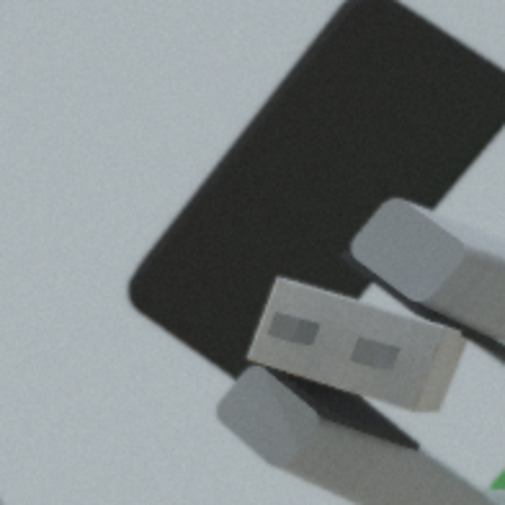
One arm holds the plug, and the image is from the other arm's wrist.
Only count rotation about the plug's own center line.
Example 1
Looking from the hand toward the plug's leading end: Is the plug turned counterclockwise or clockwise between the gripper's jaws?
Clockwise
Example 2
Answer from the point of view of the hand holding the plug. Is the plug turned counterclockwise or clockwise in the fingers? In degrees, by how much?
20 deg clockwise
